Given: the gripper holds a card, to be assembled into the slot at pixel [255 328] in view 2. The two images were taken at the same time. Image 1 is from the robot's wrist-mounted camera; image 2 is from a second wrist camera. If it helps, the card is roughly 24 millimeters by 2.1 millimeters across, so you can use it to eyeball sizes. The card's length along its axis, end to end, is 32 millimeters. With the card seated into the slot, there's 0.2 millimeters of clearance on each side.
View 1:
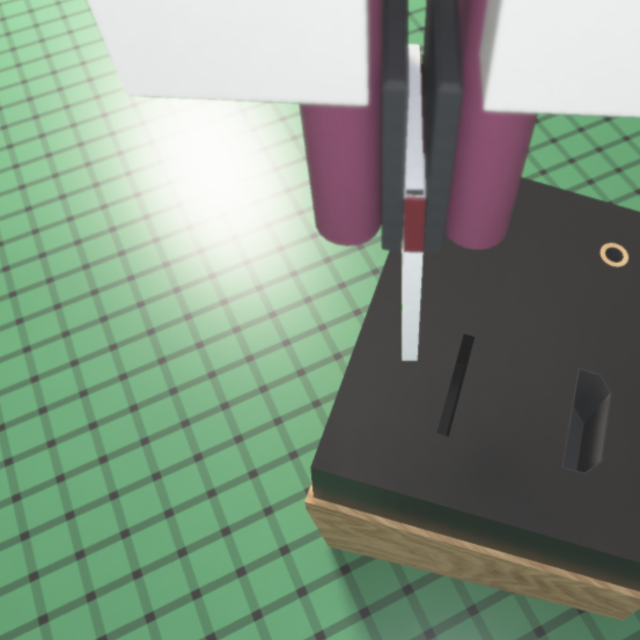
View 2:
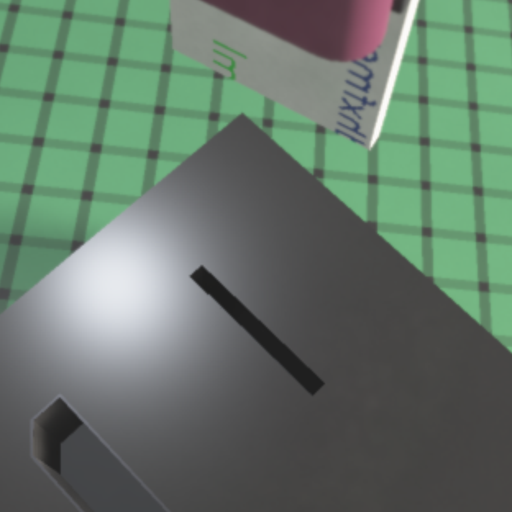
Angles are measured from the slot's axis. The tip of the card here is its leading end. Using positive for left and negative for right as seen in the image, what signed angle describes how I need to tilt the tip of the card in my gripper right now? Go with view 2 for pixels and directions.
-4°
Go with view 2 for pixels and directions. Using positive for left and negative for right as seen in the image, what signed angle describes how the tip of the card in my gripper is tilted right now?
4°
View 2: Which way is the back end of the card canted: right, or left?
It's canted right.
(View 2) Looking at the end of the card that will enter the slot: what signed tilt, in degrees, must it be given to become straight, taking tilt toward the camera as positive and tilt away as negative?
-3°
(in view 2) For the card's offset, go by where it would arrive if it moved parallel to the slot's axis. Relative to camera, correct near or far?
Near
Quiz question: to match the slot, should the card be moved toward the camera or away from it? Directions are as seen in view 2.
Toward it
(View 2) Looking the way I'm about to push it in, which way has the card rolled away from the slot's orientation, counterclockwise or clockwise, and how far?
Counterclockwise, 16°.
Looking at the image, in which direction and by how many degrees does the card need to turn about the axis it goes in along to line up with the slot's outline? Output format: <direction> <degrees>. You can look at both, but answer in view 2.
clockwise 16
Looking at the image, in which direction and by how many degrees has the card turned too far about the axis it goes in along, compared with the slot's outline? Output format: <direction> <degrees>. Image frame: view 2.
counterclockwise 16
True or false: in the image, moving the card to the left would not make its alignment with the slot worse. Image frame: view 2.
True
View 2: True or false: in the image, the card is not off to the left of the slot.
True
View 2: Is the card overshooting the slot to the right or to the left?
right
